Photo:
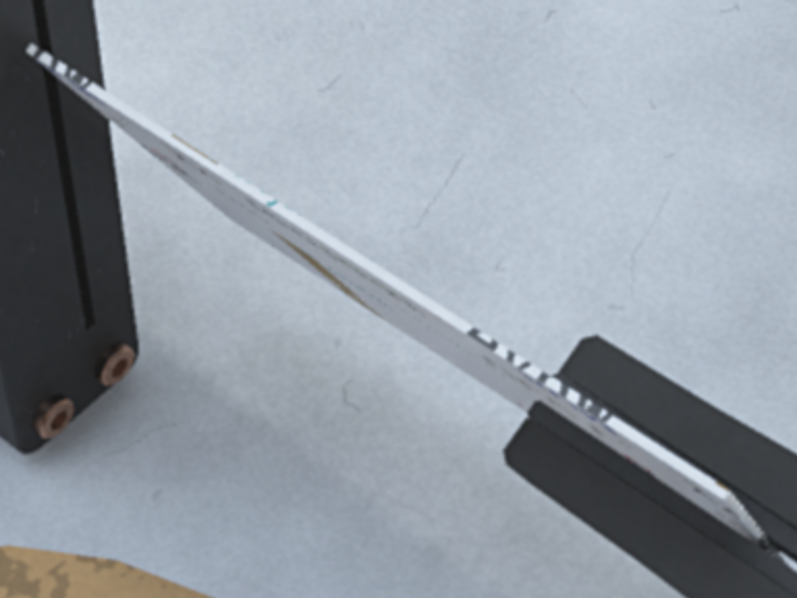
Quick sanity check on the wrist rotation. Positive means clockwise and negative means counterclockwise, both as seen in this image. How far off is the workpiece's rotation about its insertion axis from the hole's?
-29°

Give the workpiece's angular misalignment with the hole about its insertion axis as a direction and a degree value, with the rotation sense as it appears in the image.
anticlockwise 29 deg

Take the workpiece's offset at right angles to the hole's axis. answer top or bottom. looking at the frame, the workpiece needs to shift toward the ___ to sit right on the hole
bottom

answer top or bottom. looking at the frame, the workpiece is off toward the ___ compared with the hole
top

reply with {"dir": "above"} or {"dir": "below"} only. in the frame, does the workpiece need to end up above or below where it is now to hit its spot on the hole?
{"dir": "below"}

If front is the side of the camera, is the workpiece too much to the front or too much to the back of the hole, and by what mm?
Too much to the back, 5 mm.

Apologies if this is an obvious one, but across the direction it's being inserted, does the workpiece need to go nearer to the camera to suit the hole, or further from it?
nearer

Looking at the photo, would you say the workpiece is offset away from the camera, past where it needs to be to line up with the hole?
Yes
